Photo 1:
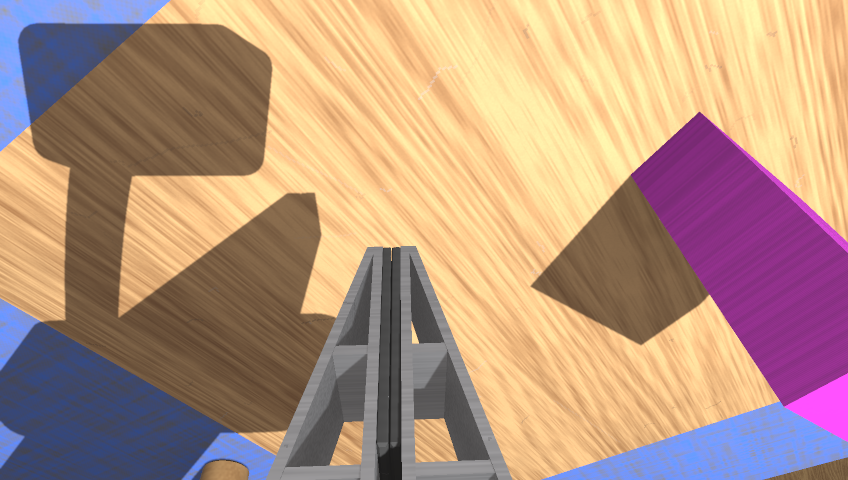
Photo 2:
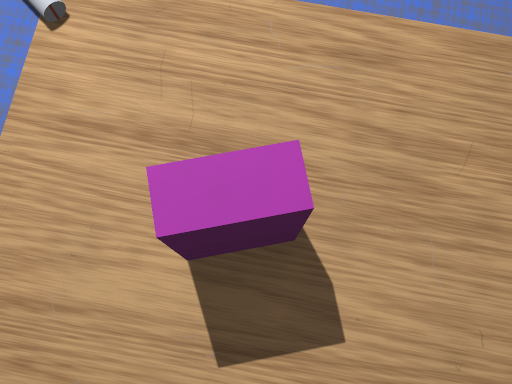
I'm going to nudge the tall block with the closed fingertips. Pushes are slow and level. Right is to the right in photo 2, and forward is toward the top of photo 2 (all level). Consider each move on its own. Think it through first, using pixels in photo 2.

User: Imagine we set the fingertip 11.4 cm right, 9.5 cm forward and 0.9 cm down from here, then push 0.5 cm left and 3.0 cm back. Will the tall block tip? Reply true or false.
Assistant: Center of mass: [233, 210]
Path: [245, 126] to [233, 190]
The push is 7.4 cm up, and the edge of the base is 1.7 cm past the center of mass.
Tipping takes table friction over about 0.2, and most tables have more.
Answer: true

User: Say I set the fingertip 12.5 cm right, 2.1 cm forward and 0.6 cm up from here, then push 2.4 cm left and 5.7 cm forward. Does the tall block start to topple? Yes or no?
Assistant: Center of mass: [233, 210]
Path: [269, 286] to [213, 151]
The push is 8.8 cm up, and the edge of the base is 1.5 cm past the center of mass.
Tipping takes table friction over about 0.2, and most tables have more.
Answer: Yes
